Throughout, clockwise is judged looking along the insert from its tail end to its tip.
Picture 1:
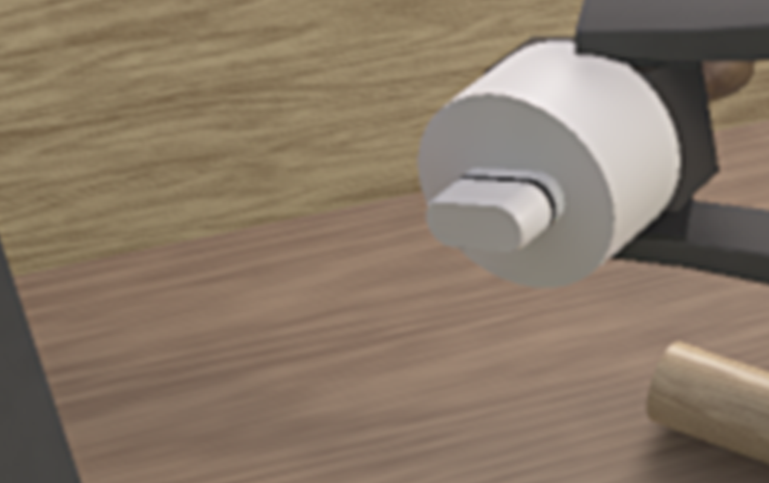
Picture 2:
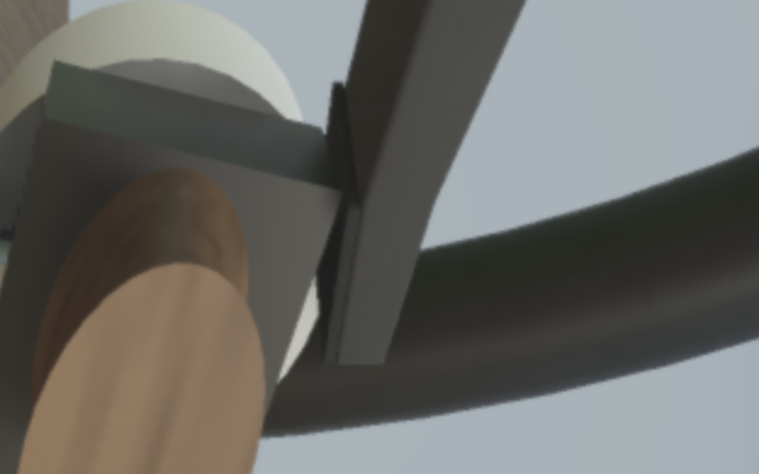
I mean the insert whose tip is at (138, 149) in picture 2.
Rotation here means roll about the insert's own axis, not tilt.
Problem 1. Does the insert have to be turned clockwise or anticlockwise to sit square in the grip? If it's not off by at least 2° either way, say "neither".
Anticlockwise
